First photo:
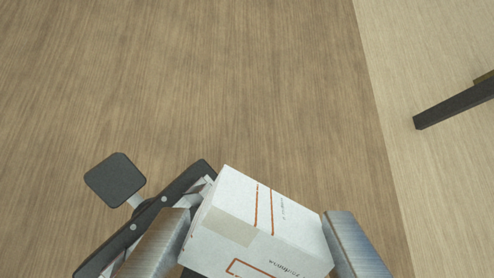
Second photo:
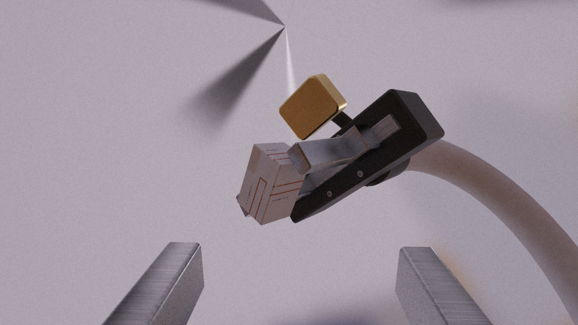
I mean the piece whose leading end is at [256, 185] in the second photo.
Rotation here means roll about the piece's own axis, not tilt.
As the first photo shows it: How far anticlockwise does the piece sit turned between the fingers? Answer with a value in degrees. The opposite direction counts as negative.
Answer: -30

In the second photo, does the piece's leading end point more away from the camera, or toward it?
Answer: Toward

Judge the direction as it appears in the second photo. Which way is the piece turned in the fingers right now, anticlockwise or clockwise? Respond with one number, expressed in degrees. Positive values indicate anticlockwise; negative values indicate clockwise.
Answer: 30
